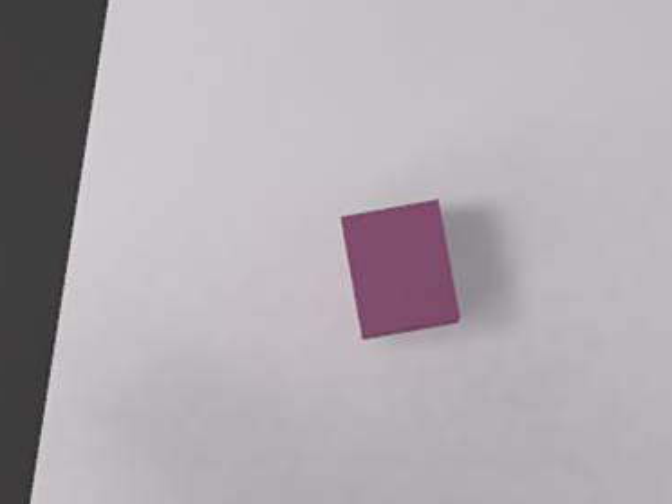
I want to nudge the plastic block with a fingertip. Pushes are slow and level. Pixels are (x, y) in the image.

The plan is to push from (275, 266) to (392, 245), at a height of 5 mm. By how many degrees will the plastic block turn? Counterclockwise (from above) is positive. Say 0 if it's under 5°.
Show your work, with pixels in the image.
In the image, it goes mostly right.
The center of mass is at (399, 270).
The push's line passes above the center of mass.
Pushing right, above the center of mass, turns it clockwise.
Answer: -24
